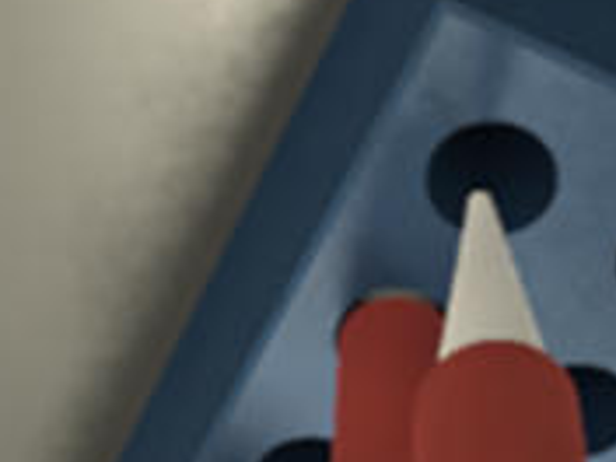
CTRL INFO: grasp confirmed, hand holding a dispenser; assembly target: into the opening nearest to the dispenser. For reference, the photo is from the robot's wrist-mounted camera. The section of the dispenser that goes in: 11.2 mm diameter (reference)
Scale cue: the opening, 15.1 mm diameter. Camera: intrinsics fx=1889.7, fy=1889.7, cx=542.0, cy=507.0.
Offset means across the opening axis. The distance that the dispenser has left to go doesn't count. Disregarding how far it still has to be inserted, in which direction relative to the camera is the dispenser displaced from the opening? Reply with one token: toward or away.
toward

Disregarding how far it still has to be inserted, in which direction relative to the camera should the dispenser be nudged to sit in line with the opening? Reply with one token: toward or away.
away

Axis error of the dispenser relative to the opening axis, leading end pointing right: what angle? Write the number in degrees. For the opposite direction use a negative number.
-1

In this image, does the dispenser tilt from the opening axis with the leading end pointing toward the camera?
no

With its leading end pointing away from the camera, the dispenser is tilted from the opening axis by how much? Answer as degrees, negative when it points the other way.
10

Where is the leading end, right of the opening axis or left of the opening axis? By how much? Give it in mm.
left, 1.4 mm

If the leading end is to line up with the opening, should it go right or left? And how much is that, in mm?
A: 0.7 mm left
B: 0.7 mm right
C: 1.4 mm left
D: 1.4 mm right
D
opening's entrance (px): (491, 180)
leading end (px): (480, 201)
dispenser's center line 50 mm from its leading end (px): (498, 429)
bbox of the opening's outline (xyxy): [424, 120, 558, 236]
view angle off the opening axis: 31 degrees
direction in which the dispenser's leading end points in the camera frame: [-0.06, -0.52, 0.85]
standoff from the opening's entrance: 10.7 mm
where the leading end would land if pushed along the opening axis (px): (477, 150)
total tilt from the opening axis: 10 degrees
